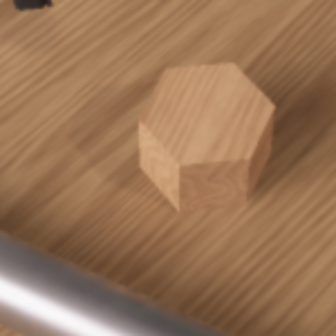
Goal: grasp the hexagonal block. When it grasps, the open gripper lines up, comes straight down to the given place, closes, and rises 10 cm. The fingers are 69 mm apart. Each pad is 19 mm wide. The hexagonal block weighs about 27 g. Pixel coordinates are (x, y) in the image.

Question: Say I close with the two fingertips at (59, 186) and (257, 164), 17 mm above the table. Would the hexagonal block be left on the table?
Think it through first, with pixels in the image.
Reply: Way in: a finger hits the hexagonal block at (258, 123).
Answer: Yes.
